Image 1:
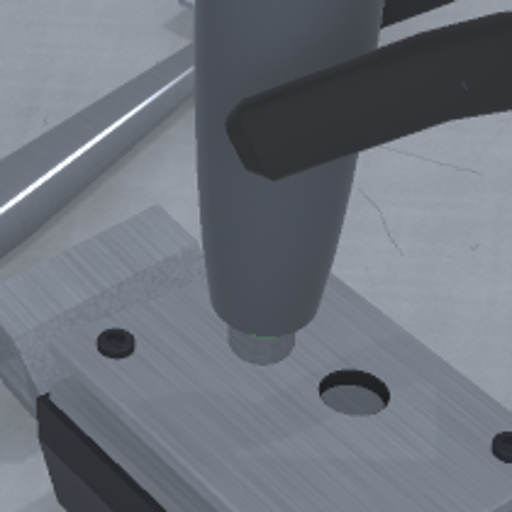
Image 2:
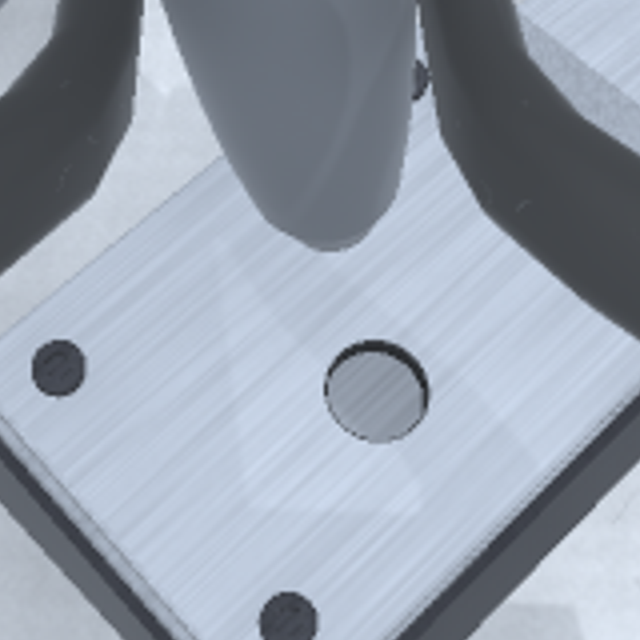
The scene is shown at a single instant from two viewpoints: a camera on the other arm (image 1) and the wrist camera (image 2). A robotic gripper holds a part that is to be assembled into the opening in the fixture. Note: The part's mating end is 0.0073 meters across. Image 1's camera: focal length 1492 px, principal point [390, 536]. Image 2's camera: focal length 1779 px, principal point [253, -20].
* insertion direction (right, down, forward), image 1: [-0.14, 0.70, 0.70]
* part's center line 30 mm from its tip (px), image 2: [293, 10]
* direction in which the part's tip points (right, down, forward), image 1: [-0.13, 0.57, 0.81]
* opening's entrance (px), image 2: [377, 390]
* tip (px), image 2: [331, 210]
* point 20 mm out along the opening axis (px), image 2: [407, 294]
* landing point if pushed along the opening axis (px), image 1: [254, 404]

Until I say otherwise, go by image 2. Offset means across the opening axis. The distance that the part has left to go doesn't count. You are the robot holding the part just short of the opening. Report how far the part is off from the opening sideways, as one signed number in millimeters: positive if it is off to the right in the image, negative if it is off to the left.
-6.9 mm
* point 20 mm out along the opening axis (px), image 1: [377, 248]
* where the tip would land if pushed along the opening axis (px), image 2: [322, 256]
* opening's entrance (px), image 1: [354, 392]
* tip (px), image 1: [261, 341]
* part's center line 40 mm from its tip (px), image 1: [287, 28]

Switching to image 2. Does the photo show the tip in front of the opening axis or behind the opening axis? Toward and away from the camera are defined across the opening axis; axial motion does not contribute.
behind

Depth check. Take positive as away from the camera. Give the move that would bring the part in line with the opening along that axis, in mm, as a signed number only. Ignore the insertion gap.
-9.8
